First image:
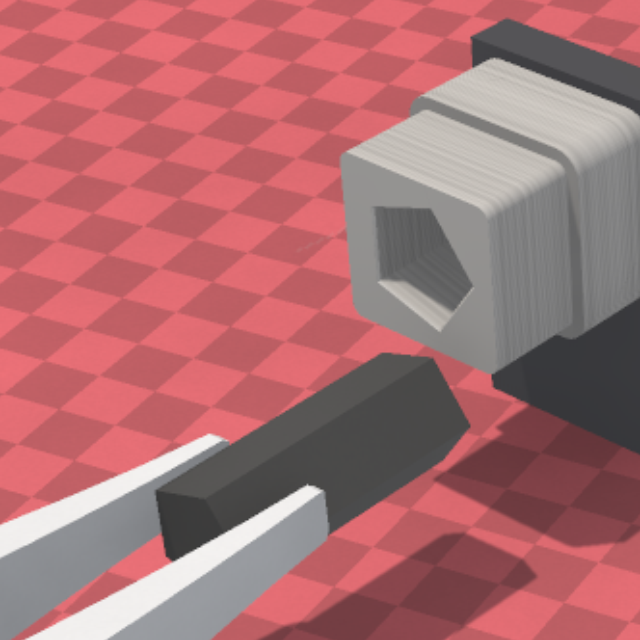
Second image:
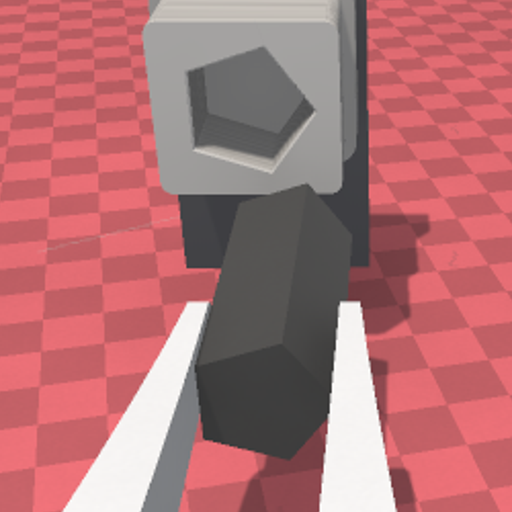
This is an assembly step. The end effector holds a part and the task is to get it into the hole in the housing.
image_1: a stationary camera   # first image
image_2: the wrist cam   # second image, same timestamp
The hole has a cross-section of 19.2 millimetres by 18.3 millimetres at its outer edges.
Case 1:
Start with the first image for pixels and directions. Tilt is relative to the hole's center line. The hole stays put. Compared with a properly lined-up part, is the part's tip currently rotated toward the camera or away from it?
The tip is rotated 2° toward the camera.

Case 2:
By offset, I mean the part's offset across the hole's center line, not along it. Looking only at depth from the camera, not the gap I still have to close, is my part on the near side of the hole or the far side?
It's on the far side.

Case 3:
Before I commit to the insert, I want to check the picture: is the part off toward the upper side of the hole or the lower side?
It's off toward the lower side in the picture.

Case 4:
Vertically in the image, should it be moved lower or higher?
Higher

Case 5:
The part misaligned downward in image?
Yes
